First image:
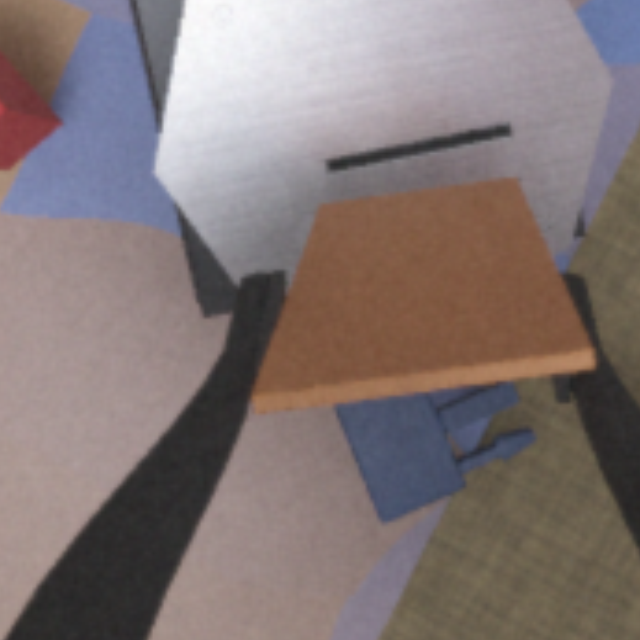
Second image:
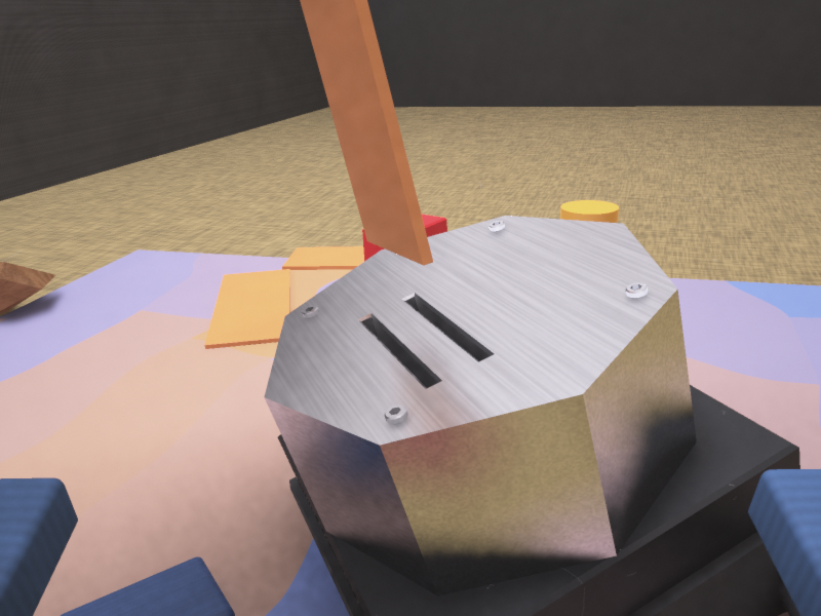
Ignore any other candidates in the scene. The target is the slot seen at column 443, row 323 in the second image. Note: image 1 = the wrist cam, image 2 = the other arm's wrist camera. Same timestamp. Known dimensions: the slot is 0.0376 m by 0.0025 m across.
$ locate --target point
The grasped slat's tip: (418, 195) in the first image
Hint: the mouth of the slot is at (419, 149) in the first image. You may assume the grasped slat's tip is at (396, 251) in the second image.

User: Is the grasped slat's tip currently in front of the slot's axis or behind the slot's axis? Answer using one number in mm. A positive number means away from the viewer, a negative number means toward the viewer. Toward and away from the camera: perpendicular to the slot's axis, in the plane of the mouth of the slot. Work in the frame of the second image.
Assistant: +2.7

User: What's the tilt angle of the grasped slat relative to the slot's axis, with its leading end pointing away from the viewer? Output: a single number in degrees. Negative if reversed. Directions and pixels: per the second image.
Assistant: -10

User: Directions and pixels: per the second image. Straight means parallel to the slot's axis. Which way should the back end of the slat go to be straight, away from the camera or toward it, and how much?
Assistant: Toward the camera, 10 degrees.

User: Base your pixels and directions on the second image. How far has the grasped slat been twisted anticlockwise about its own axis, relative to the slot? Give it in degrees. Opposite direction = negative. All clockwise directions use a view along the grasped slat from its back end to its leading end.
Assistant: -2

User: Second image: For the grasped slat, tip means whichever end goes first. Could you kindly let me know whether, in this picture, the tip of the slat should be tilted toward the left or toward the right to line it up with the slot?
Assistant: The tip should be tilted toward the right.

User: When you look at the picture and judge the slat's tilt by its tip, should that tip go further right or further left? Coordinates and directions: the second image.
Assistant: The tip should go further right.

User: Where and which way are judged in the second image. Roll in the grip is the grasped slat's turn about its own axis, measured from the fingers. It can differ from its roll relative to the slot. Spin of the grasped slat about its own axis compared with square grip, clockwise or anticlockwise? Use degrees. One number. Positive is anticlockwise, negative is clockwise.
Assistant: +8

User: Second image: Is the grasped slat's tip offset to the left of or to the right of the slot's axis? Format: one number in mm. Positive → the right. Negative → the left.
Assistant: -4.8

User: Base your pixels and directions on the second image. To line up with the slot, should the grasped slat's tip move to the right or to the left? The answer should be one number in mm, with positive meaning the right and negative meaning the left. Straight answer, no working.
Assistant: +4.8
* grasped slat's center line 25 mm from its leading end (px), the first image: (419, 226)
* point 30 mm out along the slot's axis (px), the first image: (447, 188)
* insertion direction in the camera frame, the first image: [-0.16, -0.22, 0.96]
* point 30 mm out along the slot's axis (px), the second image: (404, 197)
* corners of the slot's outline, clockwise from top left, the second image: (404, 298), (413, 294), (490, 354), (479, 359)
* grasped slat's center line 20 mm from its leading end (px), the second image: (371, 157)
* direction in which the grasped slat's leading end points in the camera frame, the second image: [0.25, 0.92, 0.30]
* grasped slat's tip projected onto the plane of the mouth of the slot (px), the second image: (420, 324)
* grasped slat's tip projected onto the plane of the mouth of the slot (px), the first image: (403, 170)

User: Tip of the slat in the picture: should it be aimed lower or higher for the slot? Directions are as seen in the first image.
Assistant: higher

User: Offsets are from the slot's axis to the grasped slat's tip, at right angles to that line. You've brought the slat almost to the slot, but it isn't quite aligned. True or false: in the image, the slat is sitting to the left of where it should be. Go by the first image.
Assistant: True
